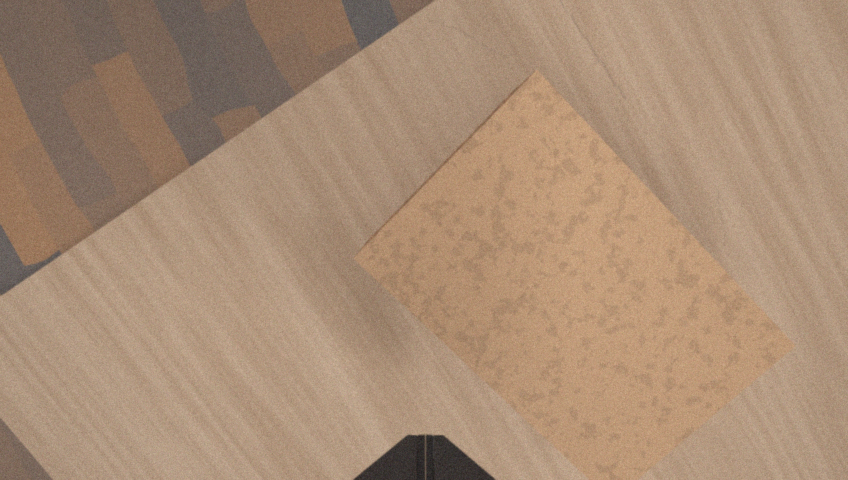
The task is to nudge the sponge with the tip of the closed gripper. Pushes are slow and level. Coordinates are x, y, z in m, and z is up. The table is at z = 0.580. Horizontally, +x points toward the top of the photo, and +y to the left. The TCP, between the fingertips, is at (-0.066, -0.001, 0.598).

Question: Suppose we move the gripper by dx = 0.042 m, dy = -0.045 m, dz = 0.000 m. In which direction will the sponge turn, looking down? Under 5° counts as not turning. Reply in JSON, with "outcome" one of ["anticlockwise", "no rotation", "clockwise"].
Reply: {"outcome": "anticlockwise"}

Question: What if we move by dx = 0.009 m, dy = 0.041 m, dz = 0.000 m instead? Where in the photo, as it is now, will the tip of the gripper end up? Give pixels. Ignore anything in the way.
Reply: (291, 415)

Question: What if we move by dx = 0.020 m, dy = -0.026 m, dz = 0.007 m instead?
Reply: (514, 396)

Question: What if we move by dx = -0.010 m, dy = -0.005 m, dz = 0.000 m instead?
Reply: (441, 470)

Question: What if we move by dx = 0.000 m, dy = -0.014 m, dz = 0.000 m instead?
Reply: (470, 442)

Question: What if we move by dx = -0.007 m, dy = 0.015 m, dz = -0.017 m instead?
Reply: (384, 432)
